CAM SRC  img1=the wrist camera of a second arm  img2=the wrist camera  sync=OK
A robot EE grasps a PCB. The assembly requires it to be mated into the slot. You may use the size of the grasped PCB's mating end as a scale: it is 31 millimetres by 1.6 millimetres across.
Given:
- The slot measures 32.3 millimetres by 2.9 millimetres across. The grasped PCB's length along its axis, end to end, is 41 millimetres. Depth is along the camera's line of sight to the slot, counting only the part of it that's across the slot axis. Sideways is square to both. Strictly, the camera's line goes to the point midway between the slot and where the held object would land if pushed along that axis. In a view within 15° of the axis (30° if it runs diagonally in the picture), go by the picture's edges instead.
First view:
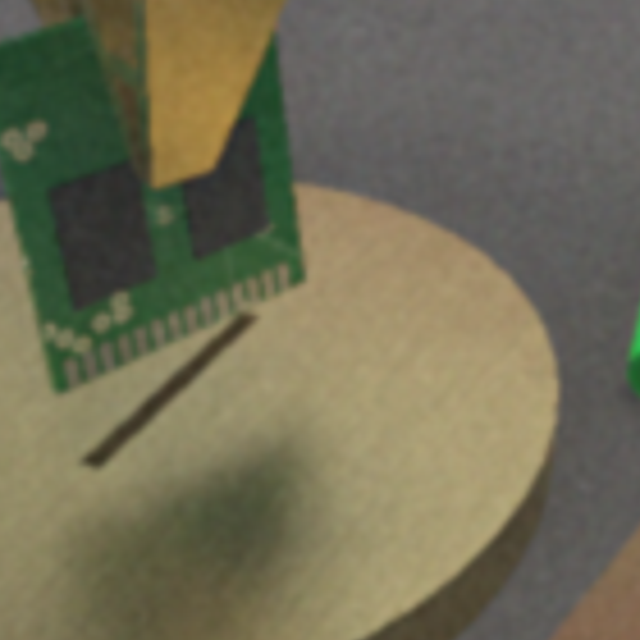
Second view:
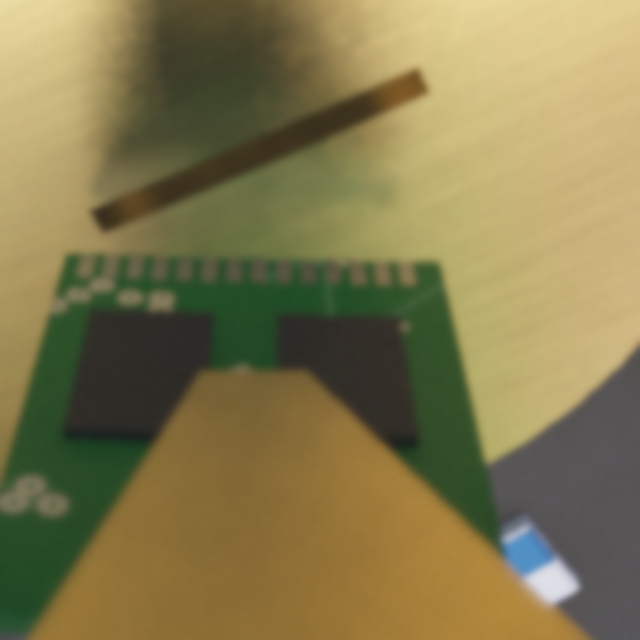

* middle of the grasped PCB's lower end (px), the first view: [186, 333]
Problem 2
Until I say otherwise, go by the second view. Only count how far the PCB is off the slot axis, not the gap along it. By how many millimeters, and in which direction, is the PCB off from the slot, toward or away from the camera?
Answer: 5 mm away from the camera
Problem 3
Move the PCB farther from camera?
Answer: No
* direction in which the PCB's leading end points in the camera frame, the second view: [0.06, -0.35, 0.94]
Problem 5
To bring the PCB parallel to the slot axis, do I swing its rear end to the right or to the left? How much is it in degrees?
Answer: 3° right
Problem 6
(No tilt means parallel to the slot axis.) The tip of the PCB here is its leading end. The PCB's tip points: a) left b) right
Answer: b
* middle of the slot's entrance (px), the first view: [176, 384]
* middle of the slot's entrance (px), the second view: [256, 153]
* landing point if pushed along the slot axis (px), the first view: [192, 406]
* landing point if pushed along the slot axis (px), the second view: [247, 201]
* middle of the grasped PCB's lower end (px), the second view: [252, 265]
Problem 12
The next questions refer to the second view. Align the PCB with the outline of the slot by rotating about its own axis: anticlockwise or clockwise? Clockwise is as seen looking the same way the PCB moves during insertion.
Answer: anticlockwise
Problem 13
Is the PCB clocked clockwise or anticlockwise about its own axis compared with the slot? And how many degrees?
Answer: 26° clockwise
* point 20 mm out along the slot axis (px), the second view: [269, 280]
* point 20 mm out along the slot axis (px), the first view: [163, 242]
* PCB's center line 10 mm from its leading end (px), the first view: [173, 260]
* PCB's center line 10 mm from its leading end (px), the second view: [251, 332]
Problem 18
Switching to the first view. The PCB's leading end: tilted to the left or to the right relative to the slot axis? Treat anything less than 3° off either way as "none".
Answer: right
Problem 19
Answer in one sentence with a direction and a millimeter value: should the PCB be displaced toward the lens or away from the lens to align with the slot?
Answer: It should be displaced 5 mm away from the lens.
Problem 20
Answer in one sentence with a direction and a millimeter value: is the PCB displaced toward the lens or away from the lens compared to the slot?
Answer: It is displaced 5 mm toward the lens.
